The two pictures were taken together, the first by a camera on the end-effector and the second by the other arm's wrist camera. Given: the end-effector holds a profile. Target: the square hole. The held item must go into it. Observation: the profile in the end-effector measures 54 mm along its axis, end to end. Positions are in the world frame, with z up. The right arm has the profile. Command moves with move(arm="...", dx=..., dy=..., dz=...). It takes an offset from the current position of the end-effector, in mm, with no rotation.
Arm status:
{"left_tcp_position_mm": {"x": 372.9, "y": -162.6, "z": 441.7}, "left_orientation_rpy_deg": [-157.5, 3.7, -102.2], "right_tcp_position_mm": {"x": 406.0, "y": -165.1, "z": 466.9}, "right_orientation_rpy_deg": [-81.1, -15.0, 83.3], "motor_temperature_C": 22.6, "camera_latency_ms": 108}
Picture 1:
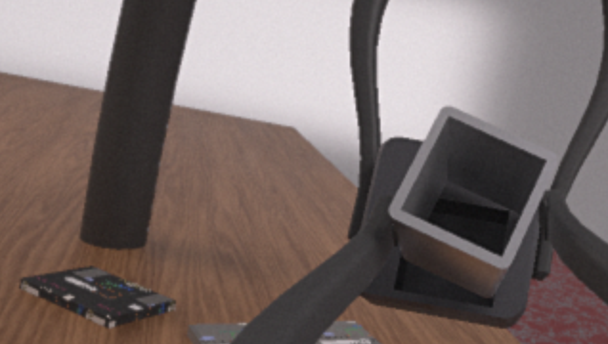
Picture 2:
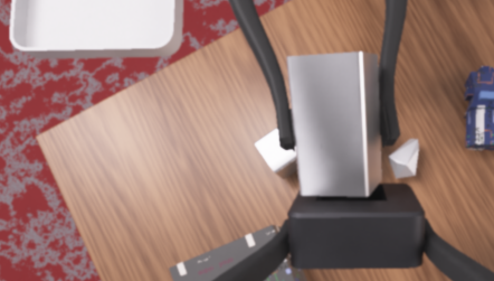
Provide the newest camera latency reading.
108 ms
